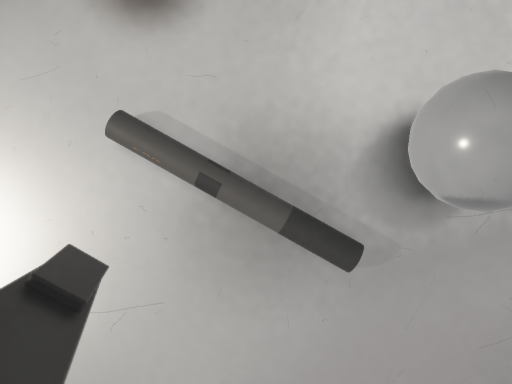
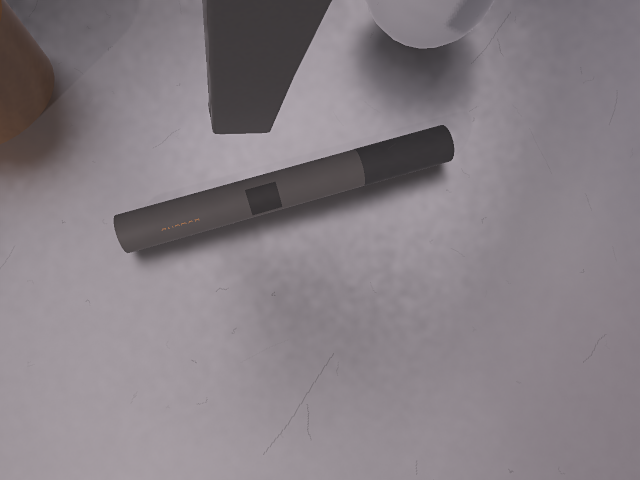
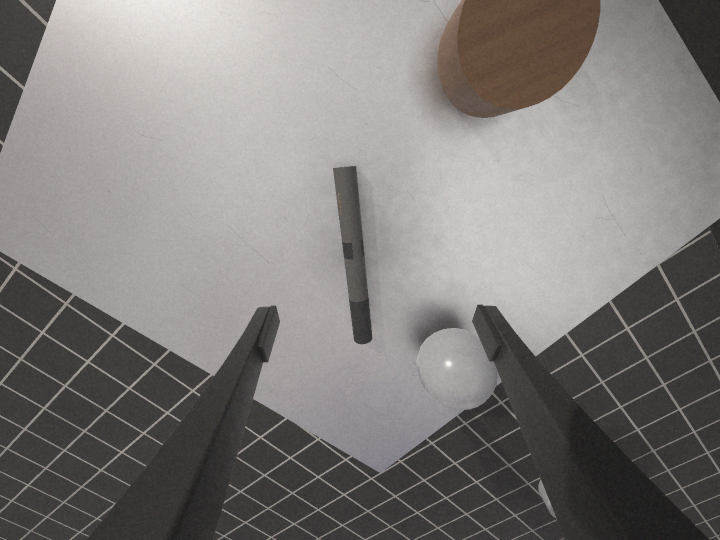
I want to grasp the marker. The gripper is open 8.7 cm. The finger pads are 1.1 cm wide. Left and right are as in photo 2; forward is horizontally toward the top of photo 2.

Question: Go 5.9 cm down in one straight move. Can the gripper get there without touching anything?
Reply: Yes
